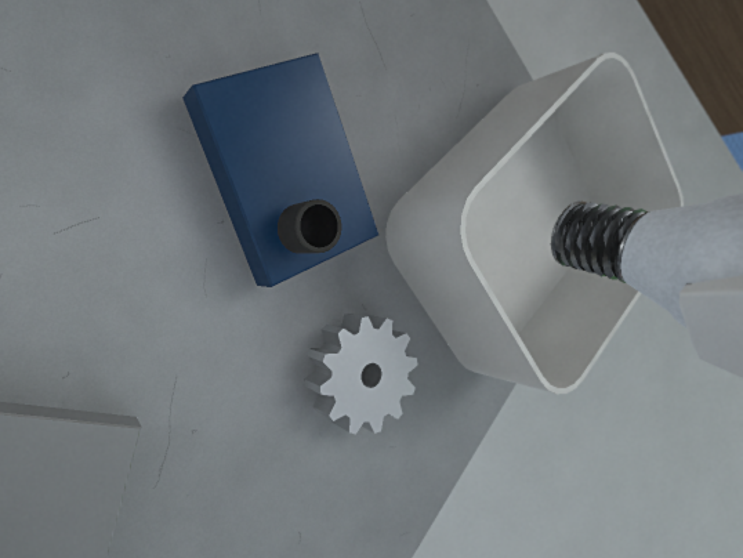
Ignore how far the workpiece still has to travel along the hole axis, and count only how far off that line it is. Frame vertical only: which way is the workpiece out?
Toward the bottom

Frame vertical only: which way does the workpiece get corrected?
Toward the top

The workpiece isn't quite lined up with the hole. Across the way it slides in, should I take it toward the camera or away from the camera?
toward

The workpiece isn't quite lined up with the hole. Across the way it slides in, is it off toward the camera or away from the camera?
away

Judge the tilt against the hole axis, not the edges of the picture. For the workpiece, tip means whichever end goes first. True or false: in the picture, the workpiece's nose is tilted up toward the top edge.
True
